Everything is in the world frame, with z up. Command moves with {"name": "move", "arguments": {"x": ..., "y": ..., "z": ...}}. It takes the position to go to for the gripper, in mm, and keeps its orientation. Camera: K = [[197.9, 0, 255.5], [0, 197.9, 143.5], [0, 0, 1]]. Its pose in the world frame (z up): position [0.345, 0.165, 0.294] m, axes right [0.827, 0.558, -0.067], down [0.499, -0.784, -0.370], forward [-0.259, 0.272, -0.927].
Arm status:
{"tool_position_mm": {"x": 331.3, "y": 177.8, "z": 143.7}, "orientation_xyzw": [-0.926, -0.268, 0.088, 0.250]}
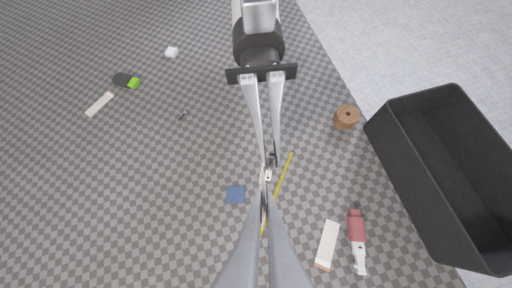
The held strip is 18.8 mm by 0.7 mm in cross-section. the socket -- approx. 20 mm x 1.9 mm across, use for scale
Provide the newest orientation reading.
[-0.926, -0.268, 0.088, 0.250]
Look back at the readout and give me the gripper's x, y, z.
{"x": 331.3, "y": 177.8, "z": 143.7}
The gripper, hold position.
{"name": "move", "arguments": {"x": 331.3, "y": 177.8, "z": 143.7}}
